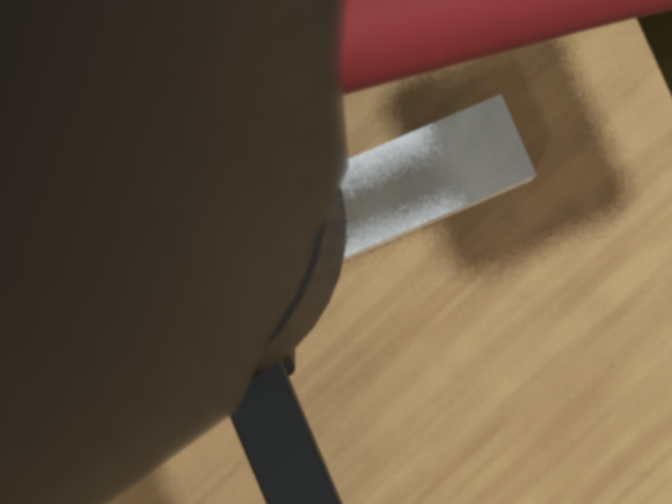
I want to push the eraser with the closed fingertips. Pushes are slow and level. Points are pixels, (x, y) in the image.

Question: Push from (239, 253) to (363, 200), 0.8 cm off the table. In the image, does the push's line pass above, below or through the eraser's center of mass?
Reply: Through it

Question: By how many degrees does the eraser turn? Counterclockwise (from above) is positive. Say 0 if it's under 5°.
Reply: 0
